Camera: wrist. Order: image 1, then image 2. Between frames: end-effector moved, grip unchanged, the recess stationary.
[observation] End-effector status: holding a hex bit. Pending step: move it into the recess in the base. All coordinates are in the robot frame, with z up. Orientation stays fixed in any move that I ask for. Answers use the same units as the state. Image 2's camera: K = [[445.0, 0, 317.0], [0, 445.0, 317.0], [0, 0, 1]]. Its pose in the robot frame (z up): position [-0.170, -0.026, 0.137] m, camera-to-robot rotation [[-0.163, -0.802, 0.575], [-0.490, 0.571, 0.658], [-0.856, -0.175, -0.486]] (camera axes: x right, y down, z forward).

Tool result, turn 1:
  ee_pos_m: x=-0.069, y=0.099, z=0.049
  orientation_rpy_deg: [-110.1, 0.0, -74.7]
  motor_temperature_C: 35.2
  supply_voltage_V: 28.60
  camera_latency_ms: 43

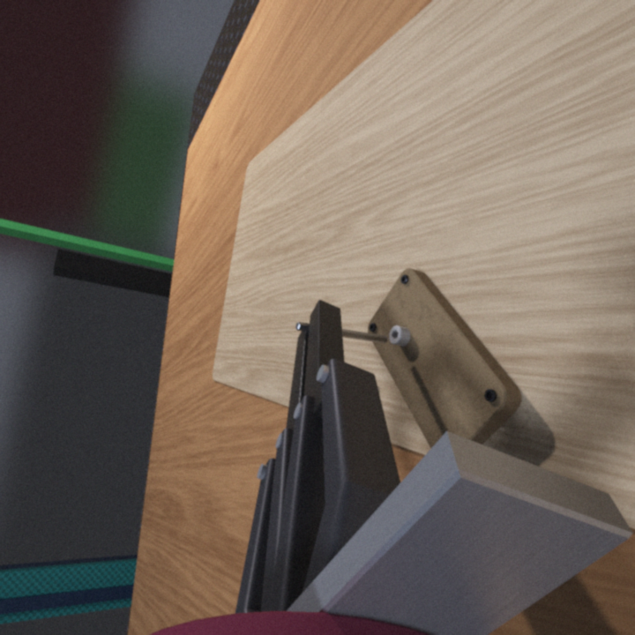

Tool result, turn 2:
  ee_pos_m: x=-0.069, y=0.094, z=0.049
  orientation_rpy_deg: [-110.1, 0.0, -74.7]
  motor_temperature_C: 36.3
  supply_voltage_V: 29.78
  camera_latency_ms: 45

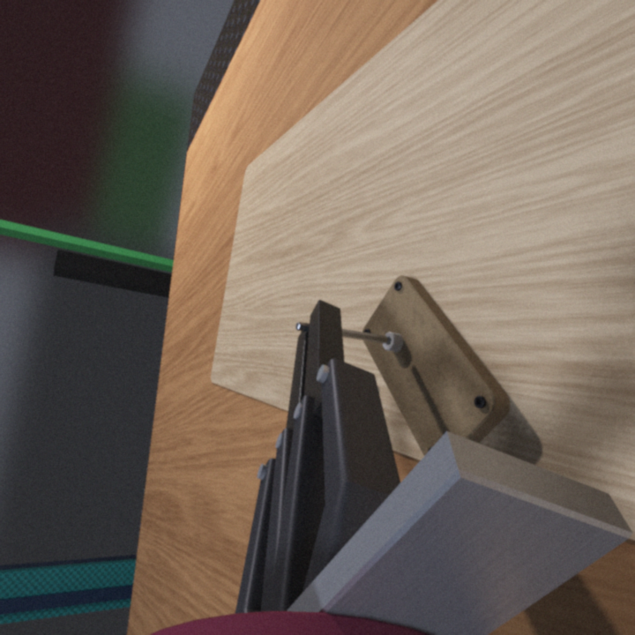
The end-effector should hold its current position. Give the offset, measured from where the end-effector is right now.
x=0.000, y=0.000, z=0.000
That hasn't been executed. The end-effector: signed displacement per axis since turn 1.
x=0.000, y=-0.005, z=0.000
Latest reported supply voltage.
29.78 V
